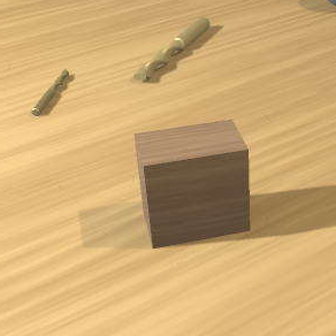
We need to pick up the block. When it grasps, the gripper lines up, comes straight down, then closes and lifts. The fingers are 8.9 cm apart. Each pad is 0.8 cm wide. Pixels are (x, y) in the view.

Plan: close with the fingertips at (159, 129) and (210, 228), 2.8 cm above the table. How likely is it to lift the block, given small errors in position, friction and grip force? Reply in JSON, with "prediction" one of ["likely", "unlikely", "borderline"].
{"prediction": "likely"}
